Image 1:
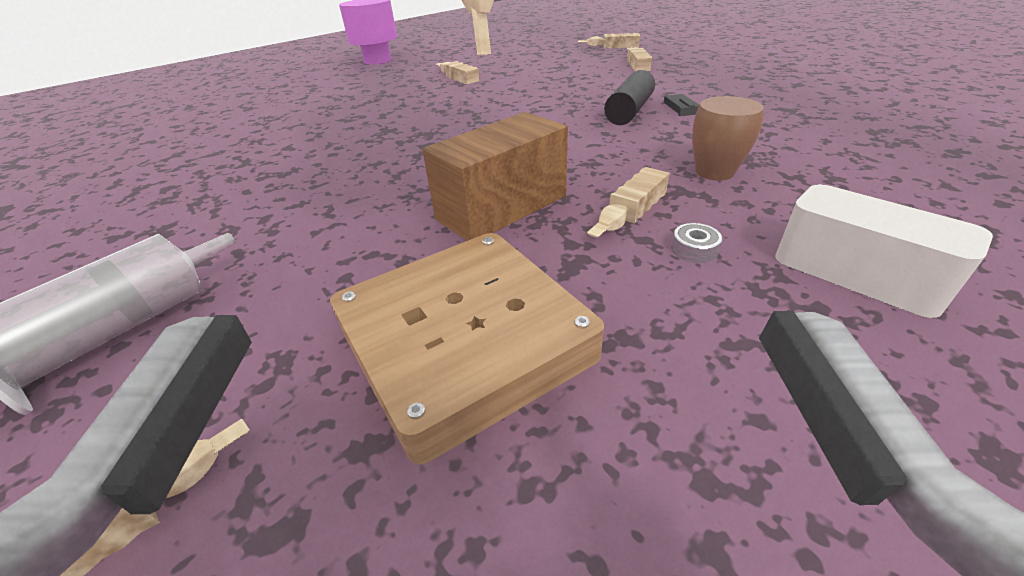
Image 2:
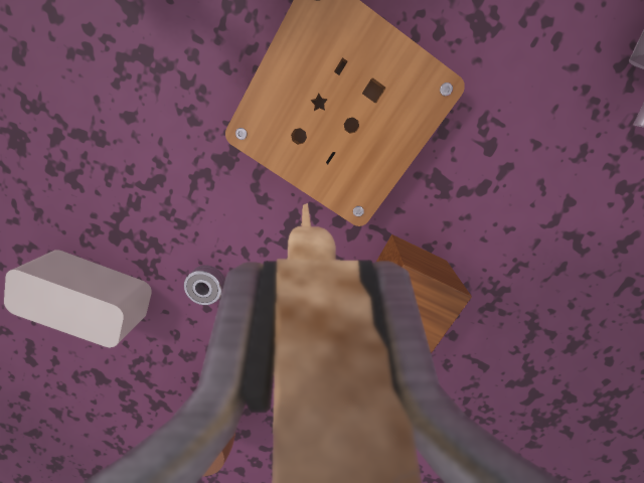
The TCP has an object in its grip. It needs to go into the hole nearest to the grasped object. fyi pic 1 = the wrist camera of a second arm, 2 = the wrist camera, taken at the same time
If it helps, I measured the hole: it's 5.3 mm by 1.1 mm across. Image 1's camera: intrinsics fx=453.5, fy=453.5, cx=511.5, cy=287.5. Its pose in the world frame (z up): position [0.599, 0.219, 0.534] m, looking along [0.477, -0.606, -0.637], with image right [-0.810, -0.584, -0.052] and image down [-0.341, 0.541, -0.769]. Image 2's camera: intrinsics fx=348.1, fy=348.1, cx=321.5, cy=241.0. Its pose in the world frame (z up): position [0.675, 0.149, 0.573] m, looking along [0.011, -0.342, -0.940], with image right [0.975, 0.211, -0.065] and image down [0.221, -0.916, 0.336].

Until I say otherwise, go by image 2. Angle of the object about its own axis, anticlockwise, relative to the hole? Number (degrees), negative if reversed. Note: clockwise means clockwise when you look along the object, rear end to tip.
28
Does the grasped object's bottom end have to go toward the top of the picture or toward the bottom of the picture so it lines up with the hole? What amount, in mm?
up, 3.7 mm
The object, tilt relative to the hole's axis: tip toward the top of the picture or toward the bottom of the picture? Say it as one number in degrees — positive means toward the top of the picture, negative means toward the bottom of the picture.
12
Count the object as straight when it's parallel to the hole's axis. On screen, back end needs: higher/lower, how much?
Higher, 12°
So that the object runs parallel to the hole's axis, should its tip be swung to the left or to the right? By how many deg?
right, 9°
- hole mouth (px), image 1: [491, 281]
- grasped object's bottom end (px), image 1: [484, 54]
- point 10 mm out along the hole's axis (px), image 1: [489, 255]
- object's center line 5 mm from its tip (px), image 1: [481, 29]
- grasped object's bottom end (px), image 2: [304, 214]
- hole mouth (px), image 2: [330, 157]
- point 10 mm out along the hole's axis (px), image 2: [329, 161]
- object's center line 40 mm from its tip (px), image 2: [327, 410]
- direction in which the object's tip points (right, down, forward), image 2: [-0.10, -0.52, 0.85]
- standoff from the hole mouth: 64.6 mm
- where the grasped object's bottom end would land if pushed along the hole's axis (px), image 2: [324, 168]
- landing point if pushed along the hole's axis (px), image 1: [503, 276]
